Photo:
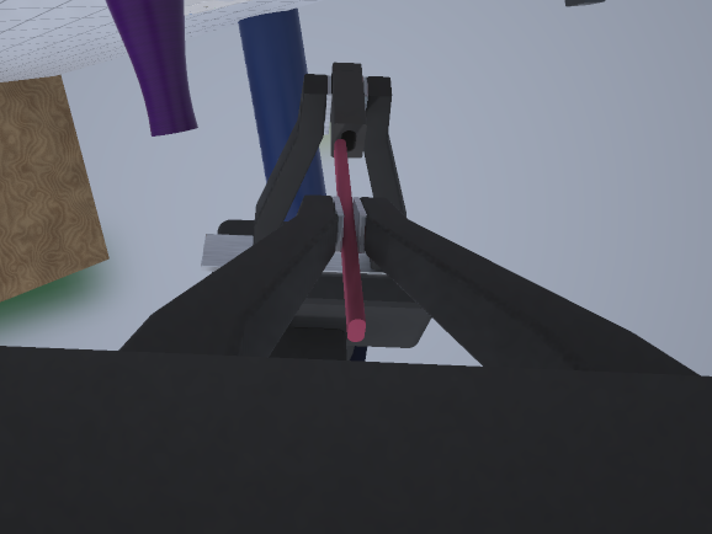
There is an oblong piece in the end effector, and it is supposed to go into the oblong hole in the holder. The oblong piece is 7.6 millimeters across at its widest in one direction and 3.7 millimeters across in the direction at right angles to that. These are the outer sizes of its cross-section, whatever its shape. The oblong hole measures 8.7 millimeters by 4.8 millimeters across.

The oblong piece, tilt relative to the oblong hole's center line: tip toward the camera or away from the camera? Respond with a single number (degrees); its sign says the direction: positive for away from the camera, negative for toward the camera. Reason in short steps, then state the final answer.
Tip at (339,148)
50 mm back along its center line: (349,250)
If it were straight, that would be at (343,271)
The difference has a component of 19.0 px toward the camera
At about 2.31 px/mm, that's 19.0 / 2.31 = 8.2 mm
Its back end leans asin(8.2 / 50) = 9° that way, so its tip points away from the camera
Answer: 9

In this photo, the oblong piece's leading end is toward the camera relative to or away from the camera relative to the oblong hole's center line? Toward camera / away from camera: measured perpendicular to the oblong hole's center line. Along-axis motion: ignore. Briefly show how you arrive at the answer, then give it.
Tip at (339,148), oblong hole at (348,141)
Gap along the axis ≈ 1.6 mm
Pushed straight in, it lands at (339,145)
Its miss has a component of 3.9 px away from the camera
Scale that way ≈ 2.31 px/mm
Offset = 3.9 / 2.31 = 1.7 mm
Answer: away

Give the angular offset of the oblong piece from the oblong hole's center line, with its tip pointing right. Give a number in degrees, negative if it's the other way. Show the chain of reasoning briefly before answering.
Tip at (339,148)
50 mm back along its center line: (349,250)
If it were straight, that would be at (343,271)
The difference has a component of 6.3 px right
At about 3.82 px/mm, that's 6.3 / 3.82 = 1.6 mm
Its back end leans asin(1.6 / 50) = 2° that way, so its tip points left
Answer: -2
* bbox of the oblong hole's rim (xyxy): [340, 131, 356, 151]
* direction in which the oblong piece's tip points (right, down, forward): [0.02, -0.61, 0.79]
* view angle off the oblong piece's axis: 32°
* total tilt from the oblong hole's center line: 10°
